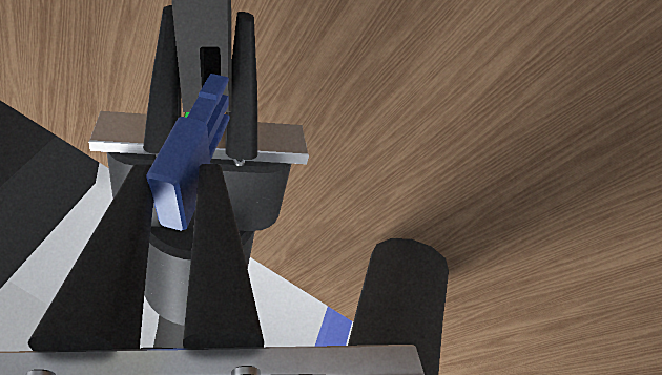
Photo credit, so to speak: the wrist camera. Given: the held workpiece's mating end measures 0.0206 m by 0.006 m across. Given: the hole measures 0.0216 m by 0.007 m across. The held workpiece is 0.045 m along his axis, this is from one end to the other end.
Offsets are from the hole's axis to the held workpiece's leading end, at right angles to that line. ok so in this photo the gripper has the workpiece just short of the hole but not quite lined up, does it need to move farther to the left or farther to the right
farther to the left

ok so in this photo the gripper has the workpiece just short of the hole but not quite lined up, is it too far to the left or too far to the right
too far to the right

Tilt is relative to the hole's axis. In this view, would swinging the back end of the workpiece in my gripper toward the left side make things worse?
Yes

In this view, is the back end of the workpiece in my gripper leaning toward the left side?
Yes

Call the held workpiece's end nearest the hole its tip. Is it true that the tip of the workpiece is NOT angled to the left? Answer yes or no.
yes

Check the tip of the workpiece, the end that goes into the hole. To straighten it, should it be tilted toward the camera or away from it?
Away from it
